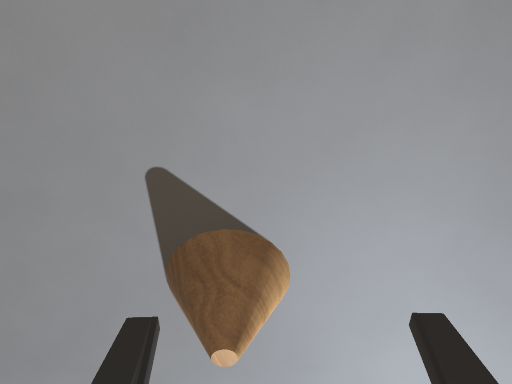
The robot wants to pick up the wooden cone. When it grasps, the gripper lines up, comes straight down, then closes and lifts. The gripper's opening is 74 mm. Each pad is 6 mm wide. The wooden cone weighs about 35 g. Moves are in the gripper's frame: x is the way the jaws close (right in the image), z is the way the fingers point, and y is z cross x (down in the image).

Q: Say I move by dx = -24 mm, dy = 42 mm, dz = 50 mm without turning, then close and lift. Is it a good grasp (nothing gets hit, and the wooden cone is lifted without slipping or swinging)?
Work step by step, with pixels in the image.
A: Open fingertips: (135, 297) and (302, 294)
Their height above the table: 26 mm
Way in: clear.
The fingers overlap it by 11 mm from their tips.
They meet a corner or a slope.
That's too steep for friction to hold.
Answer: No

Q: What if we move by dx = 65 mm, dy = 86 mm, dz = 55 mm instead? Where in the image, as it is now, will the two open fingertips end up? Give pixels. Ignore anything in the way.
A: (326, 350) and (471, 347)

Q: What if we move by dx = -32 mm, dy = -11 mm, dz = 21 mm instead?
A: (64, 247) and (296, 244)

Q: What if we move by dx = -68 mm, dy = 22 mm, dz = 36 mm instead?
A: (5, 290) and (196, 287)
